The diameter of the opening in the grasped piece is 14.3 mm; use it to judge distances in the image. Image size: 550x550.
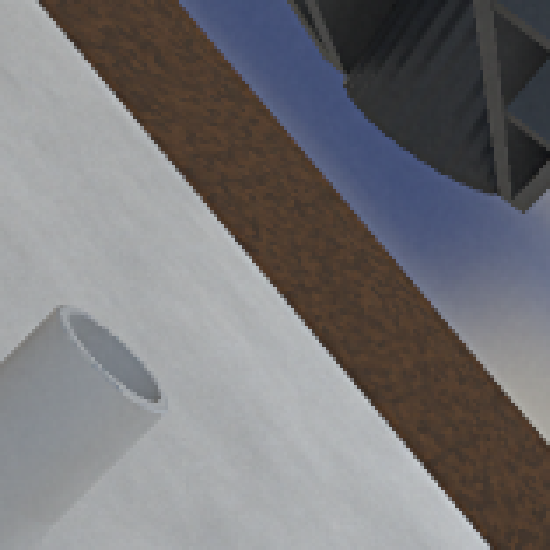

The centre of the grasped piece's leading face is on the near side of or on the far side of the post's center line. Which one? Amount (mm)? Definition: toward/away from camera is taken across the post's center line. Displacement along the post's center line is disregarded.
Far side, 7.8 mm
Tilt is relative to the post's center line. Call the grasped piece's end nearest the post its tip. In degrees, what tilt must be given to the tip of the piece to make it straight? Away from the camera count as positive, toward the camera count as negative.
-13°
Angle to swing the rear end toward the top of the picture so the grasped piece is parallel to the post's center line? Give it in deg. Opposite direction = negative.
-11
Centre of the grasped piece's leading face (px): x=427, y=135
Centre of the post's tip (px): x=115, y=357
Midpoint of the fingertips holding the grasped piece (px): x=481, y=67
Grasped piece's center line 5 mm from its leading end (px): x=457, y=91
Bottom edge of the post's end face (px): x=169, y=410
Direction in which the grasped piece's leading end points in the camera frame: [-0.56, 0.78, 0.28]
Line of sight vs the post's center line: 76°
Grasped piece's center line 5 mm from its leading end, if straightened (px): x=466, y=96
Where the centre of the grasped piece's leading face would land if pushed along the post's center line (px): x=174, y=385
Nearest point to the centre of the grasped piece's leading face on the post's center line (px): x=382, y=92
